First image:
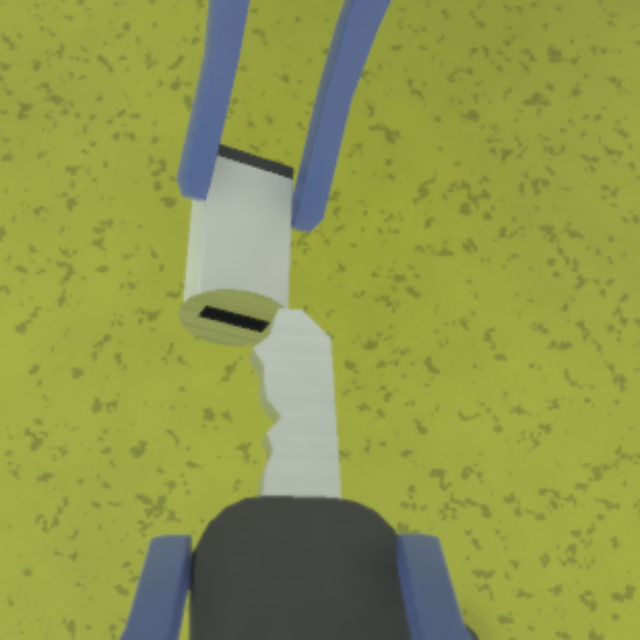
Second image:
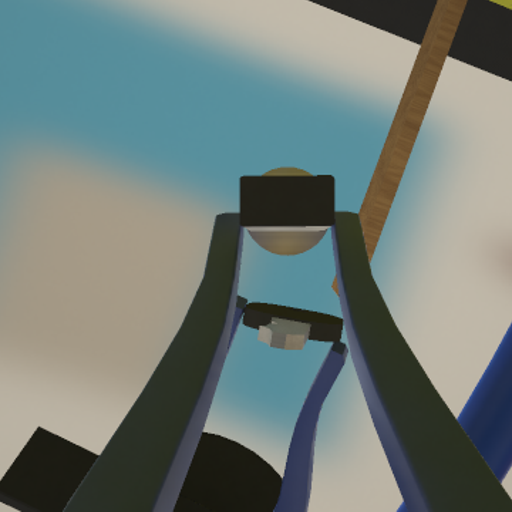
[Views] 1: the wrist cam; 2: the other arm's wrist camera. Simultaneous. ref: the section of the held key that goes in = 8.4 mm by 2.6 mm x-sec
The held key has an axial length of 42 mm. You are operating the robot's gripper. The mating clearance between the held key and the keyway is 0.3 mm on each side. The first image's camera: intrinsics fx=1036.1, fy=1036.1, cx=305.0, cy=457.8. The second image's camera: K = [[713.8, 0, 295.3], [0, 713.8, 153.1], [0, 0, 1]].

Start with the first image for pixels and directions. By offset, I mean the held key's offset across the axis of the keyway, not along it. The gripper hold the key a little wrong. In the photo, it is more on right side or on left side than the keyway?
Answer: Right side
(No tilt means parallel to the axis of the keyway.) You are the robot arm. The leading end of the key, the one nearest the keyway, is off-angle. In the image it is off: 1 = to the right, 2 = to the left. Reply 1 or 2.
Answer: 2
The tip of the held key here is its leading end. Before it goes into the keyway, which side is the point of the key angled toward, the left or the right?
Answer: It's angled toward the left.
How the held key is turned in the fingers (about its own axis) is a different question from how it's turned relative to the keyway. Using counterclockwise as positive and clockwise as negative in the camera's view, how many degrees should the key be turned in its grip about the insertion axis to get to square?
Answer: +14.1°
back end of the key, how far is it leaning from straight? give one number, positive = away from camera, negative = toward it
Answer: +2.4°
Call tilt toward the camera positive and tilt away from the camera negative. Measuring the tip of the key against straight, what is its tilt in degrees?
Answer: +2.4°
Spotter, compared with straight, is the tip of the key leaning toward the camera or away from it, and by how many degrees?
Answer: Toward the camera, 2.4°
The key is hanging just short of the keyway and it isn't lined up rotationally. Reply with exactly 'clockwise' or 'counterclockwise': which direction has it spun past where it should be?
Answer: counterclockwise
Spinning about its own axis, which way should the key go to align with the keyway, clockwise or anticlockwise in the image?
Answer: It should go clockwise.
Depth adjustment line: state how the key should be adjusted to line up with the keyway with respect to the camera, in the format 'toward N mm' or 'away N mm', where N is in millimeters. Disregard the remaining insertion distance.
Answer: away 21.1 mm
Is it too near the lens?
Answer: Yes
